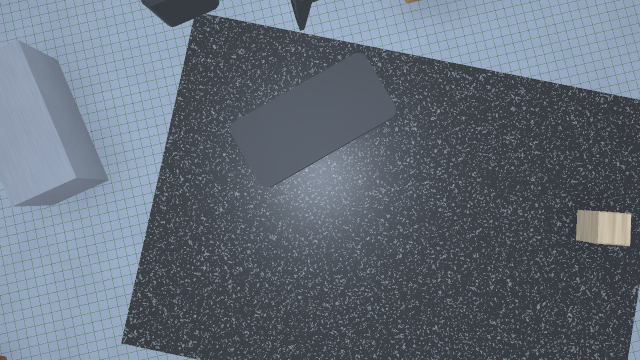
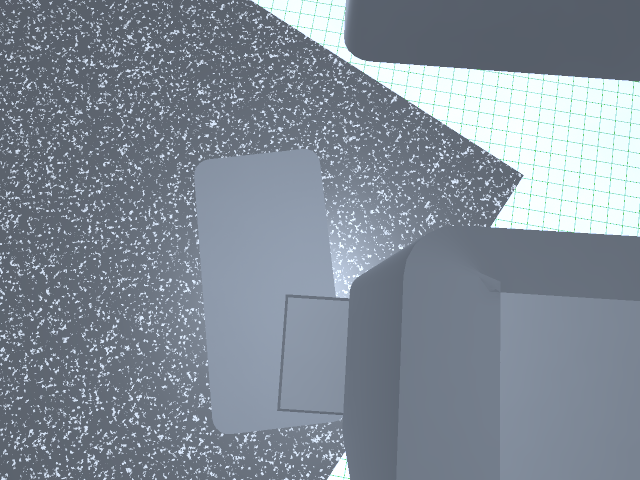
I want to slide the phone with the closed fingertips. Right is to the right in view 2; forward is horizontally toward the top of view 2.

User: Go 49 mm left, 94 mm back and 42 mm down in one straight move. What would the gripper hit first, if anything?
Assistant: Nothing
